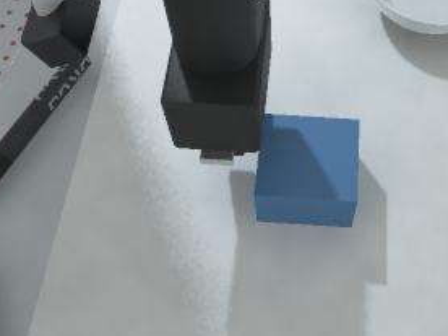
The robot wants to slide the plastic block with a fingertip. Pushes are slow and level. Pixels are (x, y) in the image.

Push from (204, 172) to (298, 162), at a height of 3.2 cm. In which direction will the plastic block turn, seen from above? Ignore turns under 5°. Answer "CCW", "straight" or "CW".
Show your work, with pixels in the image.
In the image, it goes mostly right.
The center of mass is at (307, 171). Projected to the push's height, it's at (308, 162).
The push's line passes through the center of mass.
Pushing right, through the center of mass, slides it with almost no turn.
Answer: straight
